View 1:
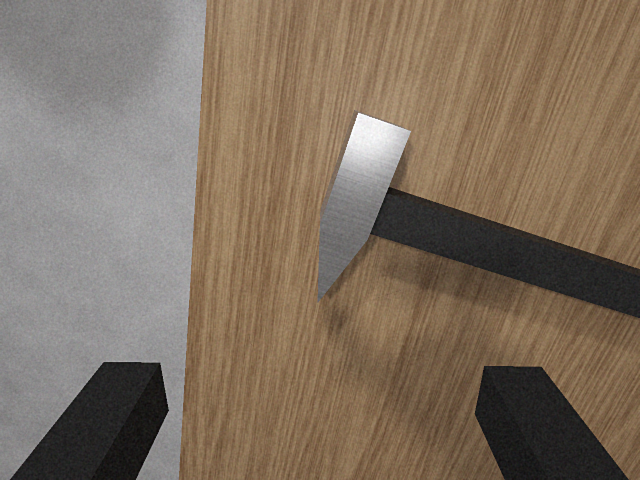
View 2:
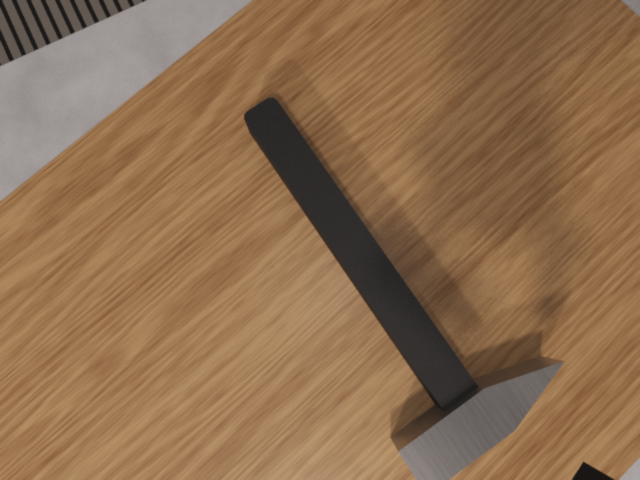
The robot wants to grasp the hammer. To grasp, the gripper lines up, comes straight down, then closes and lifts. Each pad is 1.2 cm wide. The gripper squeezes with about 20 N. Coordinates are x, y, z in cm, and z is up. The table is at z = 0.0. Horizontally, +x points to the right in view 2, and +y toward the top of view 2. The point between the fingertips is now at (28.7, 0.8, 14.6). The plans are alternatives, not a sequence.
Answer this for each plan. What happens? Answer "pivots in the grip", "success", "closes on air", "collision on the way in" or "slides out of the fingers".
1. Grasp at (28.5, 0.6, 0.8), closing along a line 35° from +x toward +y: collision on the way in
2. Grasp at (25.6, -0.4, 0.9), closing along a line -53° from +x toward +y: success
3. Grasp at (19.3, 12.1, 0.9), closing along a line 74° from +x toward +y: collision on the way in
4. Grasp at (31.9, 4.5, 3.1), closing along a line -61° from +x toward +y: closes on air
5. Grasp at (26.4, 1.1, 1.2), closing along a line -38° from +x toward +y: success
